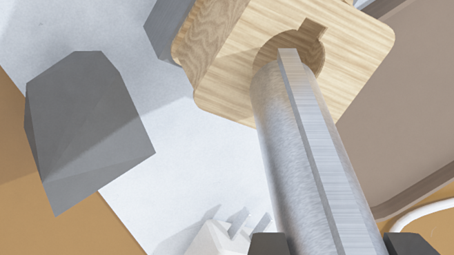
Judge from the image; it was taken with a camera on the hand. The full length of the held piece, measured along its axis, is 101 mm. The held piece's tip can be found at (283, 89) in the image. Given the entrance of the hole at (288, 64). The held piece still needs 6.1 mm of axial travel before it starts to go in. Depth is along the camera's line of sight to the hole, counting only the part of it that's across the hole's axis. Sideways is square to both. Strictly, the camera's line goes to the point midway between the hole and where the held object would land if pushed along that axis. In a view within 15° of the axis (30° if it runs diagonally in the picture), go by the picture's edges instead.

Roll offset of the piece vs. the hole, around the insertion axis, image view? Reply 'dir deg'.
ccw 29

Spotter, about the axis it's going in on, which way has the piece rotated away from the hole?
Counterclockwise

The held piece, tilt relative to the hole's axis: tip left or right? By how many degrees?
8 degrees right

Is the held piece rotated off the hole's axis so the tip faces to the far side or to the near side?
Far side

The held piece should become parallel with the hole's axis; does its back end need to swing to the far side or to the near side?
Far side

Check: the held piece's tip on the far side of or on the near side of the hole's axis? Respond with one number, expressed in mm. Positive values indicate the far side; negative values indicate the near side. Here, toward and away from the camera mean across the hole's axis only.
+2

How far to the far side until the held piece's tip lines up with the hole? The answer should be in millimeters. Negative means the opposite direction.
-2
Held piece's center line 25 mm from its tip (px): (295, 129)
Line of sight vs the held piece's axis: 27 degrees
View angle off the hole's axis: 38 degrees
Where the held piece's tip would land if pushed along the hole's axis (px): (275, 79)
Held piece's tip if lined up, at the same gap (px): (296, 74)
